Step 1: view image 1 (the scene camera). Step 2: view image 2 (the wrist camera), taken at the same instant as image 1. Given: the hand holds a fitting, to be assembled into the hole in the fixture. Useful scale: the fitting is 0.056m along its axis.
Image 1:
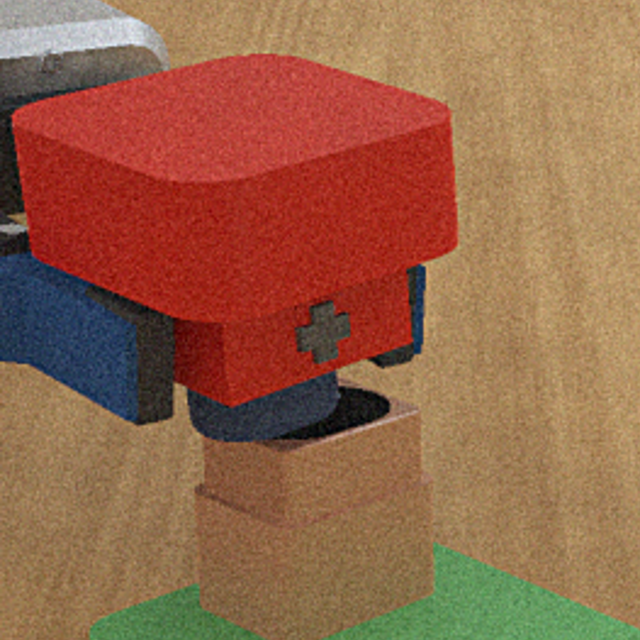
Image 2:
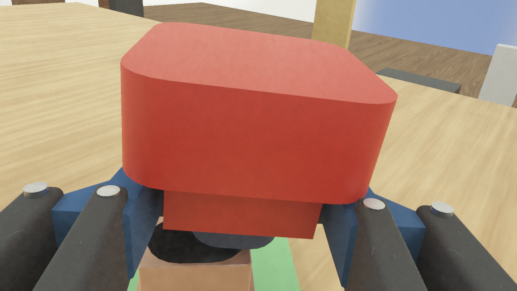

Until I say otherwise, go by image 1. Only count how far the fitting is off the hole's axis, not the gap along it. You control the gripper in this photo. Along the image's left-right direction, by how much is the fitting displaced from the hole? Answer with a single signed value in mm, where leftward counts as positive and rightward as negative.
+8.3 mm

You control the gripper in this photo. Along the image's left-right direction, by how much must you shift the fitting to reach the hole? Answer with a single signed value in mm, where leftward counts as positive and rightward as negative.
-8.3 mm

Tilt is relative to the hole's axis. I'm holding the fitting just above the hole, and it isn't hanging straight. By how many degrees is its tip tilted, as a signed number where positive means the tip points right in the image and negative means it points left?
3.3°

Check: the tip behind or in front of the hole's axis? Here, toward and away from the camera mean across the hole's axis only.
In front

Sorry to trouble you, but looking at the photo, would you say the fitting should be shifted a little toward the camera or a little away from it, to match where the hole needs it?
away

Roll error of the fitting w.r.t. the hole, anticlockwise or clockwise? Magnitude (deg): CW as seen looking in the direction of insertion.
Clockwise, 2.2 deg

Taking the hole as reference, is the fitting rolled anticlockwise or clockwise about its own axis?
Clockwise

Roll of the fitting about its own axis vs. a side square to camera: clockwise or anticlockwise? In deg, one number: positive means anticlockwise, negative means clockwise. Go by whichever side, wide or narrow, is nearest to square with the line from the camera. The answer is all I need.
+35.0

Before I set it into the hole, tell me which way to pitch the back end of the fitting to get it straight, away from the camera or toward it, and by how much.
Away from the camera by 2.5°

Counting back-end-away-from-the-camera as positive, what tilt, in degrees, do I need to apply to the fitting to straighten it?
2.5 degrees

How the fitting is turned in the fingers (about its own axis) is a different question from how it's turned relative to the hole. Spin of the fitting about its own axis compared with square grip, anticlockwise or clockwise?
Anticlockwise
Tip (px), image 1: (266, 414)
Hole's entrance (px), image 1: (312, 412)
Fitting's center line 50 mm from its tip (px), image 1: (237, 147)
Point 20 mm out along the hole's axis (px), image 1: (309, 309)
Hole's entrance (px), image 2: (197, 237)
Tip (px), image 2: (233, 228)
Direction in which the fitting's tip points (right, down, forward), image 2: [-0.14, 0.88, 0.45]
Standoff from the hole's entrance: 2.8 mm
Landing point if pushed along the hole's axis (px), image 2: (233, 235)
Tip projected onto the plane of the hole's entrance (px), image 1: (266, 428)
